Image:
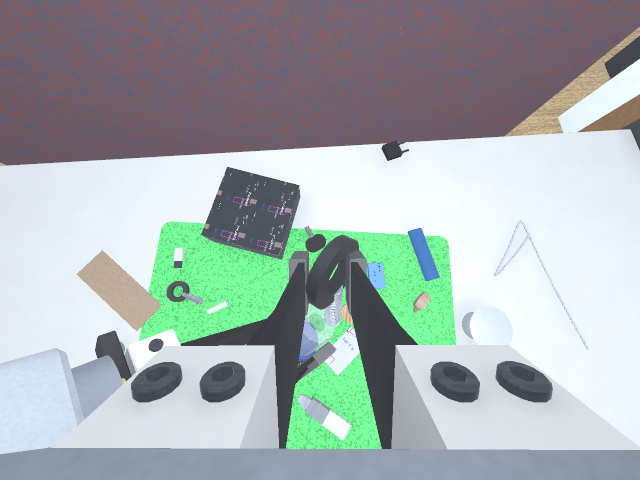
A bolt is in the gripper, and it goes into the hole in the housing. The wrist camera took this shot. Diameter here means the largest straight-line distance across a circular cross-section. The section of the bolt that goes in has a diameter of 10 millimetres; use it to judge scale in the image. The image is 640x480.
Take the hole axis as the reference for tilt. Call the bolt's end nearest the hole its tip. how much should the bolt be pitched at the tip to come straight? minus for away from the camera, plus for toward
+23°

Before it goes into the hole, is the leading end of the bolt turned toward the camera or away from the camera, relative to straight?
away

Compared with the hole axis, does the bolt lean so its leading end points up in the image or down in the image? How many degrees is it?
down, 21°

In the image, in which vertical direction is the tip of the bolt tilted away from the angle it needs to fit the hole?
Down
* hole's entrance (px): [317, 321]
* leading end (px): [332, 319]
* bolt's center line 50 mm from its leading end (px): [334, 264]
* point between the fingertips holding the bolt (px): [327, 275]
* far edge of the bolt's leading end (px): [337, 313]
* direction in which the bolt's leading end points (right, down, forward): [0.02, 0.72, 0.70]
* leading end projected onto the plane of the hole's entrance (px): [322, 327]
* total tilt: 31°
